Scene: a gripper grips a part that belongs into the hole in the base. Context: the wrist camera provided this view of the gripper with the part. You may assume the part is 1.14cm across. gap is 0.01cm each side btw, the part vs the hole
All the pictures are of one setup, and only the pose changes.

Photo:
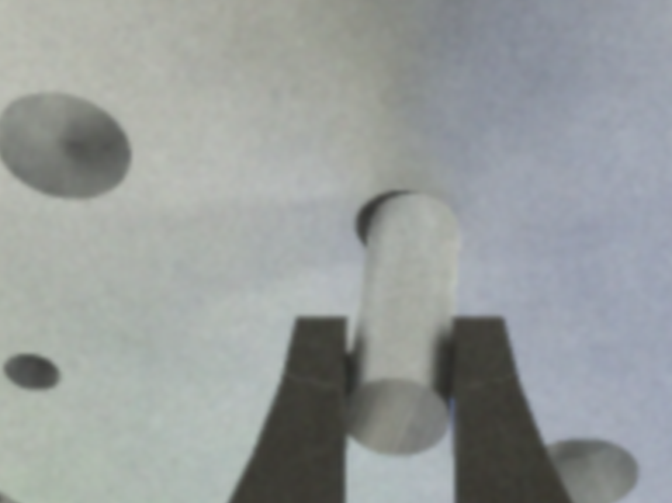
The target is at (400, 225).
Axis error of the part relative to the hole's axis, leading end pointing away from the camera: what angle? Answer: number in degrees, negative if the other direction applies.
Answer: 6.1

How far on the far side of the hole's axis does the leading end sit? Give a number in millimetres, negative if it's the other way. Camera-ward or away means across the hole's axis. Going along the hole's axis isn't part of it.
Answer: 0

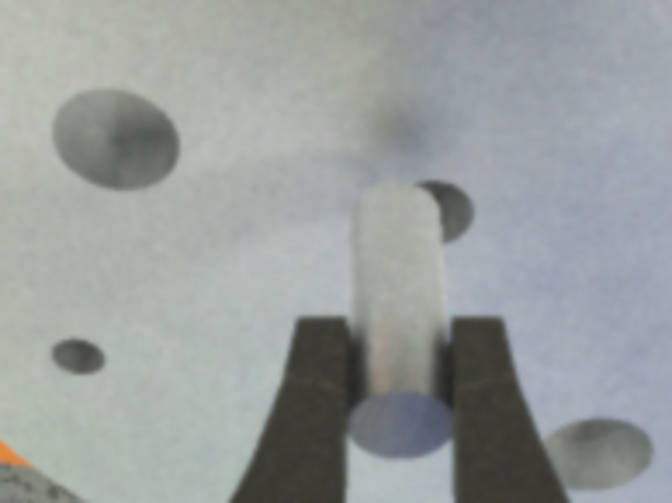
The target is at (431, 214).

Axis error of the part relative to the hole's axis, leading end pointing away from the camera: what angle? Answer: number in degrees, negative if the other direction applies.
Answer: -0.1

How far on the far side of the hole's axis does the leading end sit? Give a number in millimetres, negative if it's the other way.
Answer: -7

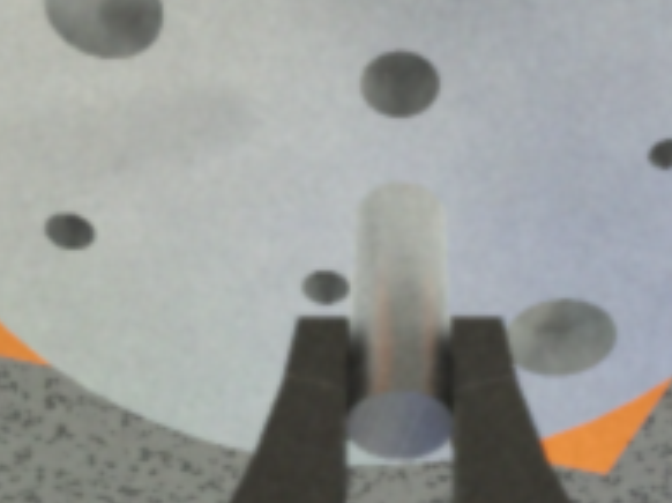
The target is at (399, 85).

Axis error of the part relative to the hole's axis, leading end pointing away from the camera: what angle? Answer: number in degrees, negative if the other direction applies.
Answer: 0.0

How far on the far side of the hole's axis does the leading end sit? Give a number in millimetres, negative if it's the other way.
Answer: 0

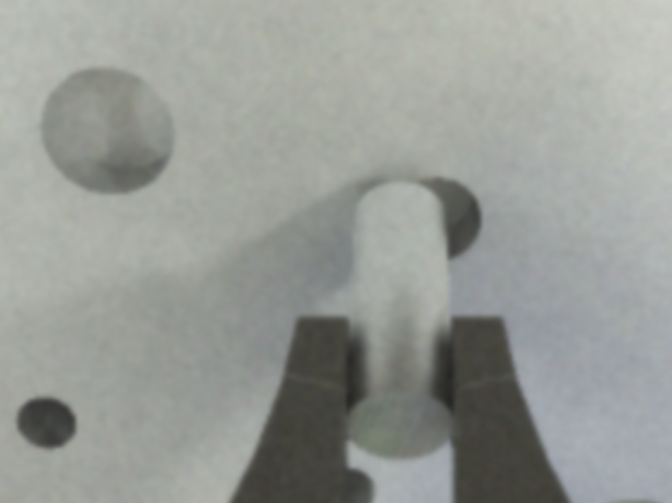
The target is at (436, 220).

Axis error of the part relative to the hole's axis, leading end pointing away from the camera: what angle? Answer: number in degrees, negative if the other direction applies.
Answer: -19.8

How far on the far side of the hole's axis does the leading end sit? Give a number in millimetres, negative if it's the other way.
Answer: -2

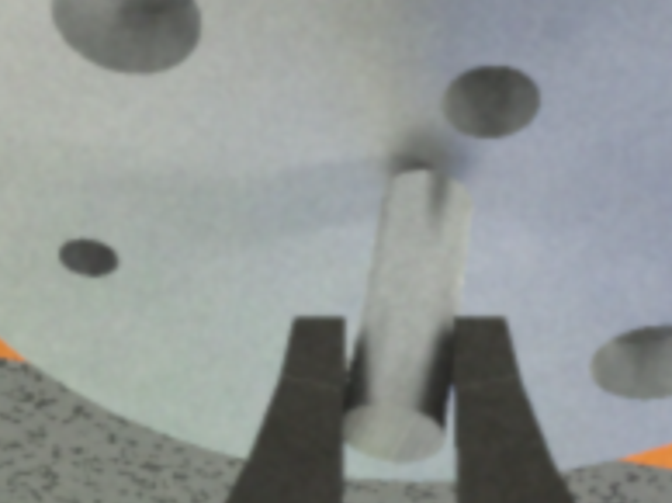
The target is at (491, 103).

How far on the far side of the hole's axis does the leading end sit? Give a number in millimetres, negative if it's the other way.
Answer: 13

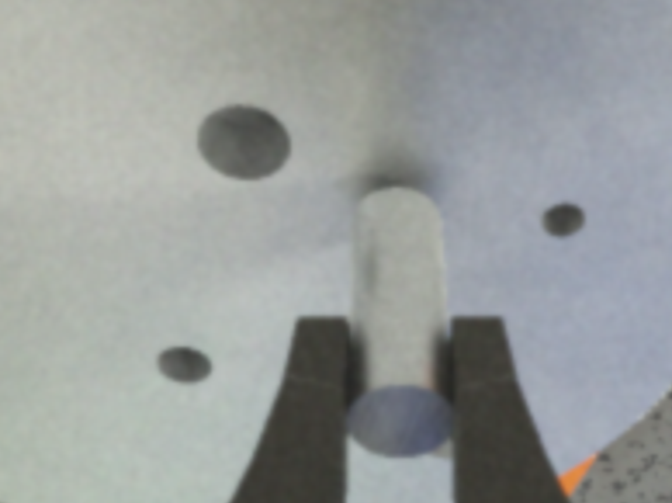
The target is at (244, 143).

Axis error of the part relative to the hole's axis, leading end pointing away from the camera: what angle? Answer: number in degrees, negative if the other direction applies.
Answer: 3.1

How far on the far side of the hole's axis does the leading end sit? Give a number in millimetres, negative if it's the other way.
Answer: 8
